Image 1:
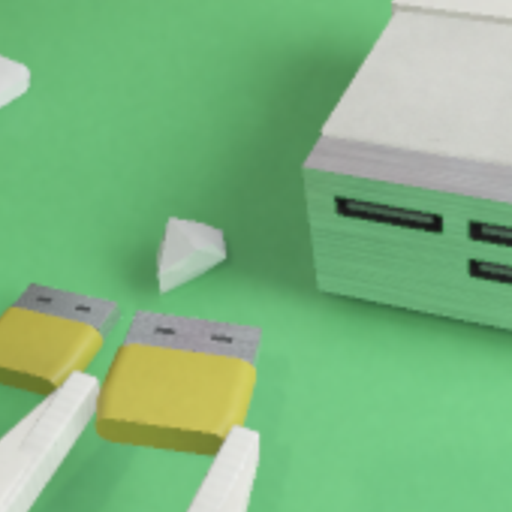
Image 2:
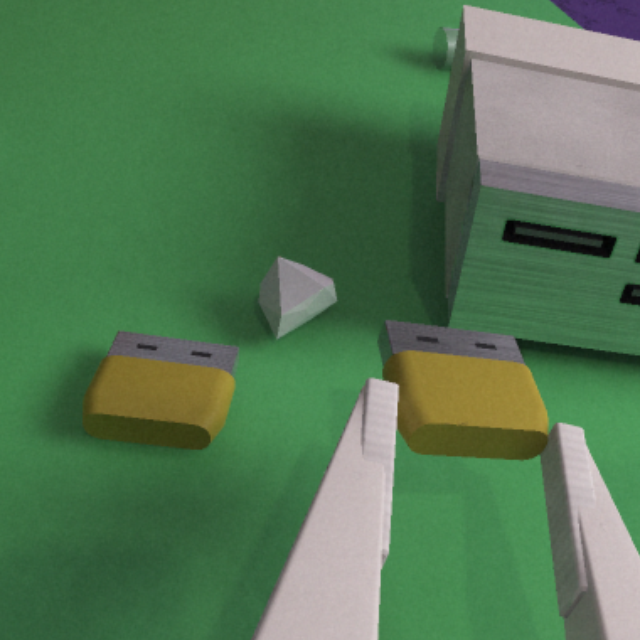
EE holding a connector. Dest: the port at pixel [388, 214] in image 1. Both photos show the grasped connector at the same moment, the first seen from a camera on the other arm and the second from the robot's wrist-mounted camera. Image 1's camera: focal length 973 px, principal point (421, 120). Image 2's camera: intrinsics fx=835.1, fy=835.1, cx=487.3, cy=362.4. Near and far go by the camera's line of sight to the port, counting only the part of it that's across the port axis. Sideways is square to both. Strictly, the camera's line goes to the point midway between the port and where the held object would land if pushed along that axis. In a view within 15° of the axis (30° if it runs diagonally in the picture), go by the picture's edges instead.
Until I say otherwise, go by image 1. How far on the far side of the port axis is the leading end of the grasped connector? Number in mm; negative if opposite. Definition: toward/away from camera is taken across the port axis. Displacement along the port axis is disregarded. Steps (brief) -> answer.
Image 1: leading end at (199, 327), port at (388, 214)
Image 2: leading end at (447, 338), port at (559, 238)
Let g be the gap along the axis, d the offset away from image 1's camera, and s the offset to the right in image 1
s ≈ -25.5 mm
In image 1 it looks 39.6 mm out along the axis: 0.72 g + 0.69 d + 0.05 s = 39.6
In image 2 it looks -25.4 mm across the axis (right is positive): -0.77 d + 0.63 s = -25.4
Solving: g = 45.2 mm, d = 12.1 mm
Answer: 12.1
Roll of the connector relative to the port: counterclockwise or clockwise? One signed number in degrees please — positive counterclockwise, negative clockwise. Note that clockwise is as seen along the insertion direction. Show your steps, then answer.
Across its leading end, its midline runs from (137, 318) to (262, 335)
Matched to the port, that would run from (138, 324) to (261, 330)
So it's rolled about 8° clockwise
Answer: -8
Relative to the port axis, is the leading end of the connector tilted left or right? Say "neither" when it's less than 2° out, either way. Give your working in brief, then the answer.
Leading end at (199, 327)
20 mm back along its center line: (173, 403)
If it were straight, that would be at (153, 400)
The difference has a component of 18.7 px right
At about 4.98 px/mm, that's 18.7 / 4.98 = 3.8 mm
Its rear end leans asin(3.8 / 20) = 11° that way, so its leading end points left
Answer: left
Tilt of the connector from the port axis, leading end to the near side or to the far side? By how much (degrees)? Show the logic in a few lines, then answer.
If it were straight, the connector would be seen about 57° from end-on
It's seen about 52° from end-on
Its rear end leans 57 - 52 = 5° to the near side, so its leading end points to the far side
Answer: far side, 5°
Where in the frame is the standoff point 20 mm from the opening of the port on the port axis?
(361, 271)
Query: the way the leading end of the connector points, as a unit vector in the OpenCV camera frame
[0.09, -0.60, 0.80]
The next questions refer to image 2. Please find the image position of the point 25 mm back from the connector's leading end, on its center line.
(476, 430)
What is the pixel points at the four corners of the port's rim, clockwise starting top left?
(506, 218), (617, 237), (609, 258), (501, 240)
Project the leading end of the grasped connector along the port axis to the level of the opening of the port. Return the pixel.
(446, 219)
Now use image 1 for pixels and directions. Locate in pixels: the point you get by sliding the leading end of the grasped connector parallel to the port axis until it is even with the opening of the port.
(282, 194)
